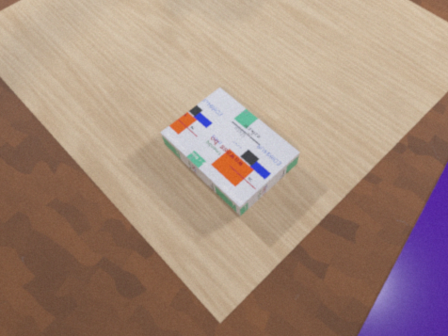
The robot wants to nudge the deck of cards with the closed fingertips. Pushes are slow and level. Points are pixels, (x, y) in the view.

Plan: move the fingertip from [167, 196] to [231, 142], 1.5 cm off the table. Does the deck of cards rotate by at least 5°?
No
